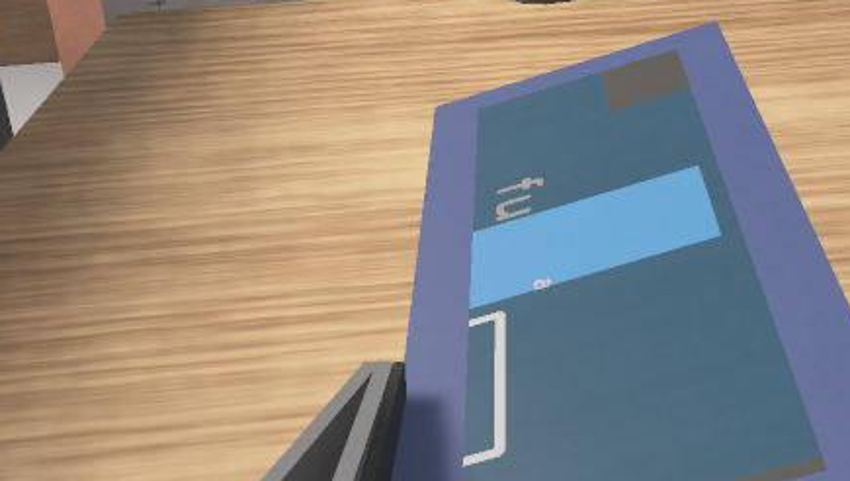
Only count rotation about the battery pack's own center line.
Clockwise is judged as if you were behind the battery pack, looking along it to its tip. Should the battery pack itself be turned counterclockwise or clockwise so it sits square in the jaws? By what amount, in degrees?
17° clockwise
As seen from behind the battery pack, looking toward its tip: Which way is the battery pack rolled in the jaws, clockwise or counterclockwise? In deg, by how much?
17° counterclockwise
